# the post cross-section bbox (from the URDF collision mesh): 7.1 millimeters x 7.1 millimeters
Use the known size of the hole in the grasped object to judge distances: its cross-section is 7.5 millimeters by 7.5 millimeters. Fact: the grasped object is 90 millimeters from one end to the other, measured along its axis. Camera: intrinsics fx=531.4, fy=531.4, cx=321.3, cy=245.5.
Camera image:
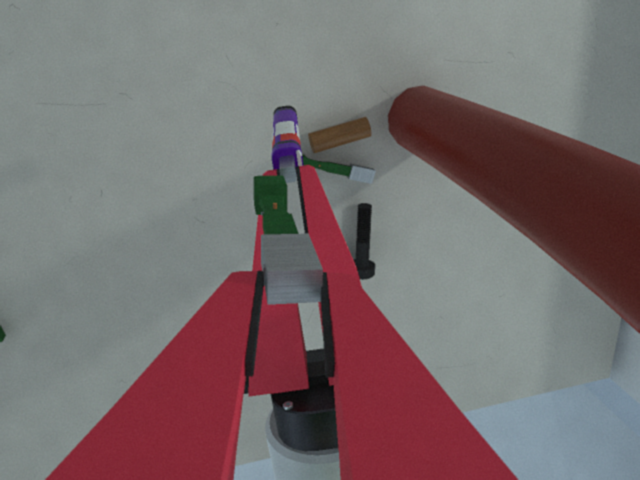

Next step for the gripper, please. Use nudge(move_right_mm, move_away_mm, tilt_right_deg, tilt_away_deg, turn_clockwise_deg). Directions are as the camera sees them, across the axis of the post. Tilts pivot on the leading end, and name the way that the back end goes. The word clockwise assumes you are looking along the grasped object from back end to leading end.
nudge(8.3, -1.0, -6, 3, -9)
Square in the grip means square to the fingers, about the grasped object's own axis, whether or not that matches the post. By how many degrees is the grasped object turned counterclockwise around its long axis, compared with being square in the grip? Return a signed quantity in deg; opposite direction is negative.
0
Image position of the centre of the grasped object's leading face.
[268, 190]
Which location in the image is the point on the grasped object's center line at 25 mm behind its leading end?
[274, 209]
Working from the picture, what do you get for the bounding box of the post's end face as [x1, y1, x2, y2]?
[279, 166, 297, 183]
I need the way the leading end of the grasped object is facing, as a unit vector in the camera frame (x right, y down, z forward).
[-0.17, -0.38, 0.91]
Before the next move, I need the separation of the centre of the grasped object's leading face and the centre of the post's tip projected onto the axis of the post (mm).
17.7
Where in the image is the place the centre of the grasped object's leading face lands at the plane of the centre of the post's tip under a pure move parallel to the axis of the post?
[269, 177]
